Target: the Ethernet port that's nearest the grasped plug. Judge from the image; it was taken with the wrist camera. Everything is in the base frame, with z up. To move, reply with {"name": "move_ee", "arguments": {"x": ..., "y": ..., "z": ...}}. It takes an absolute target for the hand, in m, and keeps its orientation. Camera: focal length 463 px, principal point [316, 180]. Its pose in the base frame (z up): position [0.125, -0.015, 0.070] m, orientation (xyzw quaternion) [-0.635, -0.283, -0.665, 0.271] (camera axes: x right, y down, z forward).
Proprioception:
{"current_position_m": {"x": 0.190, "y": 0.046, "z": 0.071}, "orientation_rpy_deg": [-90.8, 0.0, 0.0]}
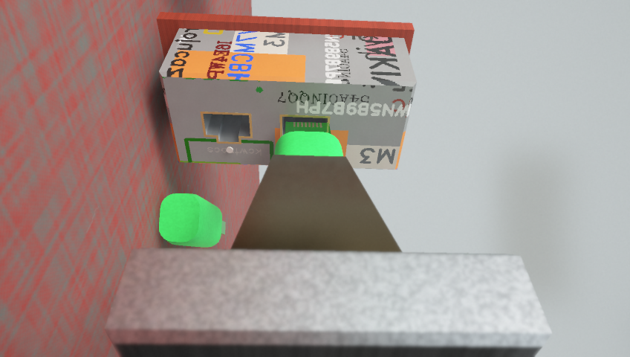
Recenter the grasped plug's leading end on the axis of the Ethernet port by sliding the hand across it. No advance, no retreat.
{"name": "move_ee", "arguments": {"x": 0.190, "y": 0.046, "z": 0.070}}
